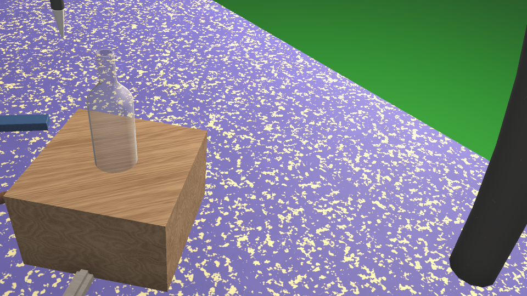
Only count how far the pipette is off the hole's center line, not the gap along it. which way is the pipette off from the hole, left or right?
left
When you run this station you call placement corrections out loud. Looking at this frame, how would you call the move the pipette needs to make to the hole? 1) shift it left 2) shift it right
2
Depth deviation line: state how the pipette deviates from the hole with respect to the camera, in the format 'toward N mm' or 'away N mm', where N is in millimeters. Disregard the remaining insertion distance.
away 20 mm
